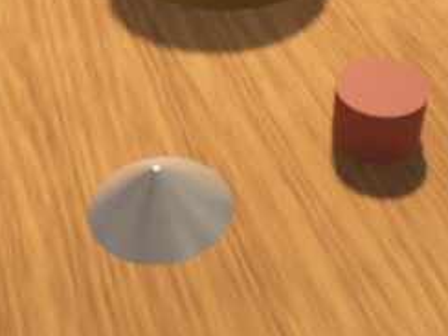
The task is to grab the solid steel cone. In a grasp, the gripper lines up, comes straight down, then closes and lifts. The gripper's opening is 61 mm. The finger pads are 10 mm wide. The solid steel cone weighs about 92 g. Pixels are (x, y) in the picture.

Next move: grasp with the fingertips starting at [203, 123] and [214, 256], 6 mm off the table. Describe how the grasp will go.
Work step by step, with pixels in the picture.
Way in: clear.
The fingers overlap it by 5 mm from their tips.
They meet a corner or a slope.
That's too steep for friction to hold.
Answer: It slips out as the fingers close.
